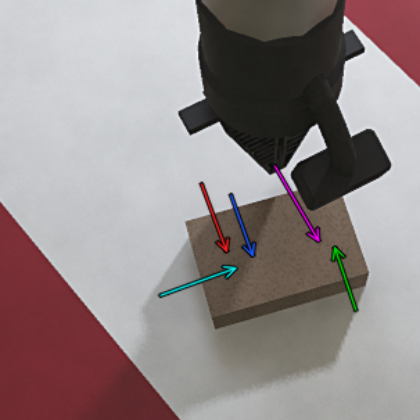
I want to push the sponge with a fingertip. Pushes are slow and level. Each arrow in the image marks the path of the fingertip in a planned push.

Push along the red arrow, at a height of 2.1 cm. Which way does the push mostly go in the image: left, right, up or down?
down

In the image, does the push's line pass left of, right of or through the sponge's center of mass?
Left of it

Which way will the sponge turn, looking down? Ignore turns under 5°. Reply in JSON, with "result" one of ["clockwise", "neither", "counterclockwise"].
{"result": "counterclockwise"}
